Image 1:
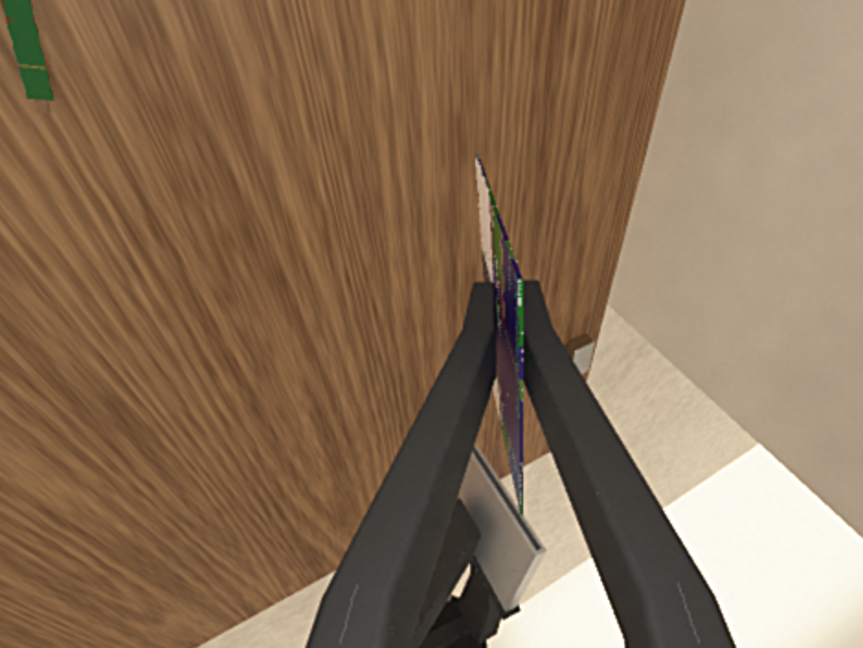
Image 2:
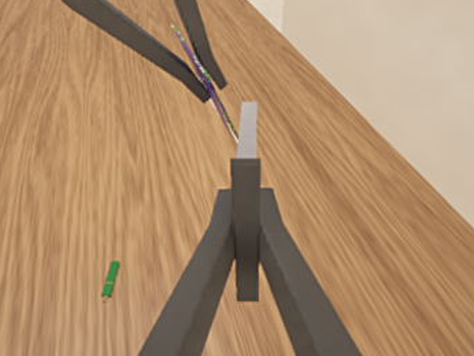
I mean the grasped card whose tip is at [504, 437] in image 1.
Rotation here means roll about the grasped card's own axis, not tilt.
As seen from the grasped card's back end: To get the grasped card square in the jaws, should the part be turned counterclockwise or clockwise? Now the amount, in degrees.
Clockwise, 9.7 degrees
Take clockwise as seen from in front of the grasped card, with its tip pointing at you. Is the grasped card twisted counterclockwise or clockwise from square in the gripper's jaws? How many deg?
Clockwise, 9.7 degrees
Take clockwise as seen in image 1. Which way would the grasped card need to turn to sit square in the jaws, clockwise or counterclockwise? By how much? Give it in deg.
Clockwise, 9.7 degrees
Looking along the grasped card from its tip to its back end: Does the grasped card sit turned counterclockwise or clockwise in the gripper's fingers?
Clockwise
